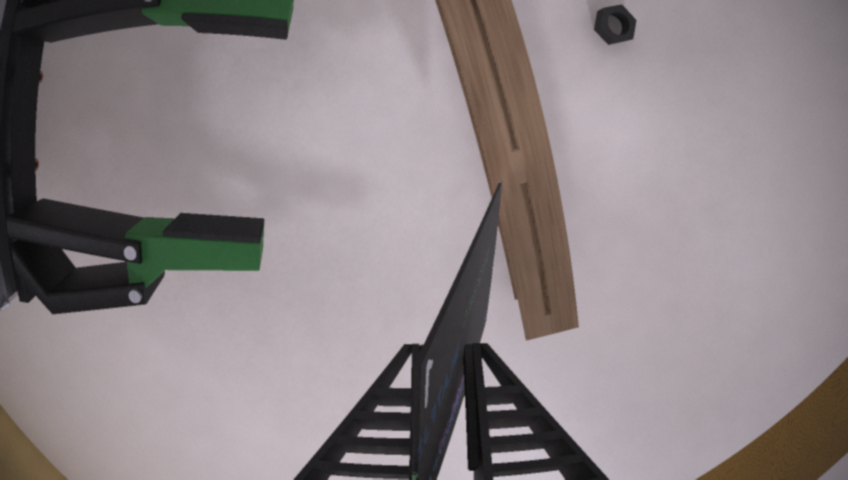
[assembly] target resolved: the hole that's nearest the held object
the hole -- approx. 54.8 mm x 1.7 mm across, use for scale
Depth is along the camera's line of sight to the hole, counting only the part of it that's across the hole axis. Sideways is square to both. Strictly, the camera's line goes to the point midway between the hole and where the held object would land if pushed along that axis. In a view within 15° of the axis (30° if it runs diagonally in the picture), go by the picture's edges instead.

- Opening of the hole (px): [537, 253]
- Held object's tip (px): [493, 257]
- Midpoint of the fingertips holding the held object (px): [445, 347]
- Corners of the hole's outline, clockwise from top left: [521, 185], [526, 184], [549, 311], [545, 312]
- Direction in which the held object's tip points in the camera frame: [0.29, -0.39, 0.87]
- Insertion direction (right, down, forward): [0.07, -0.36, 0.93]
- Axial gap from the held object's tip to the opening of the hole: 10.2 mm
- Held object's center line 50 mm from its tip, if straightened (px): [513, 346]
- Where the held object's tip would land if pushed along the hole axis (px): [490, 246]
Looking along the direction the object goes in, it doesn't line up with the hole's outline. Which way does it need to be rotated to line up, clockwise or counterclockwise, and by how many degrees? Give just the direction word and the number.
counterclockwise 18
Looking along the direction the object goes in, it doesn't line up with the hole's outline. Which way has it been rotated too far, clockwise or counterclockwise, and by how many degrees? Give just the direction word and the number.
clockwise 18
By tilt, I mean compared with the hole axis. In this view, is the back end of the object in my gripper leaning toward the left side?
Yes
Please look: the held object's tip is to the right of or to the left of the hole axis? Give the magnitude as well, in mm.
Left, 15.5 mm
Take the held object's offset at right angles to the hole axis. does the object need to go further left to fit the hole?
no
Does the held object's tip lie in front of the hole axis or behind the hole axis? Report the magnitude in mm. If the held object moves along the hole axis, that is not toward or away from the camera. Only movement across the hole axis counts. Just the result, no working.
In front, 9.8 mm
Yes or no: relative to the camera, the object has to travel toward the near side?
No
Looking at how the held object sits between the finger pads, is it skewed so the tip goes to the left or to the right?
Right
